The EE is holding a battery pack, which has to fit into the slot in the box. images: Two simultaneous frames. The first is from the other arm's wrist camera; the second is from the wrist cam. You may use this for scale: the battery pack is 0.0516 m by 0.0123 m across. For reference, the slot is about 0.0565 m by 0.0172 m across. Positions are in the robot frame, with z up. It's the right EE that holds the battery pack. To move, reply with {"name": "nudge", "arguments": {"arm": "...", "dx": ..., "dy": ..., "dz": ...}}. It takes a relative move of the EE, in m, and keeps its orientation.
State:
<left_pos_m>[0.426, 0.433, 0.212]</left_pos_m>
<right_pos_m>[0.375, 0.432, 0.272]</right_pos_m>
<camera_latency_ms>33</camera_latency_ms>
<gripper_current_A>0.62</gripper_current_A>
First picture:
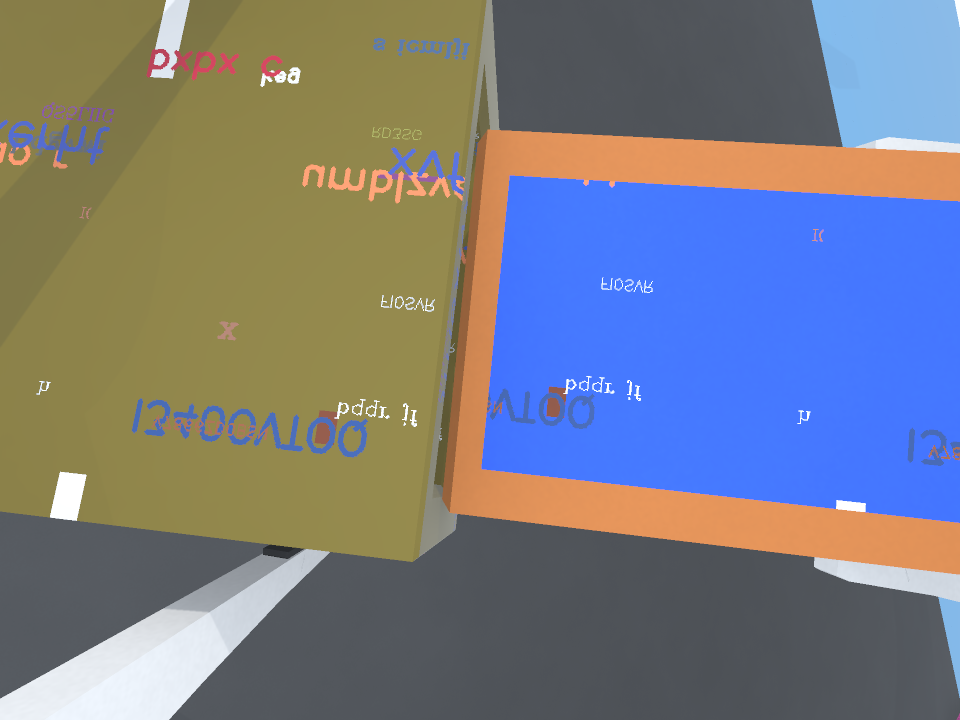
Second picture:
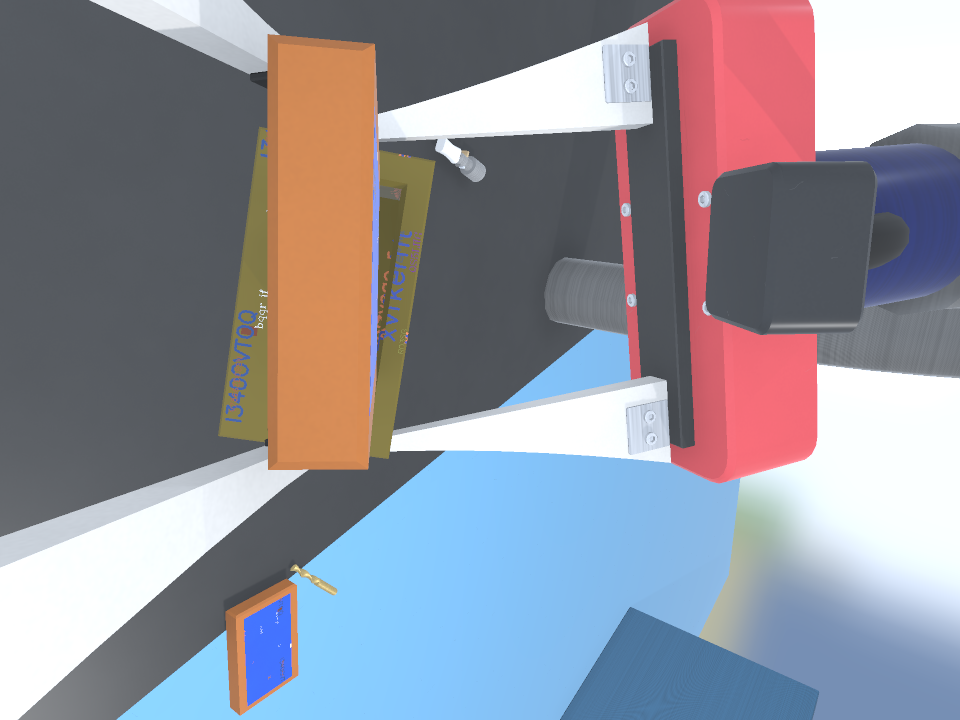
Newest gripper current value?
0.62 A
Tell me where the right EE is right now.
[0.375, 0.432, 0.272]
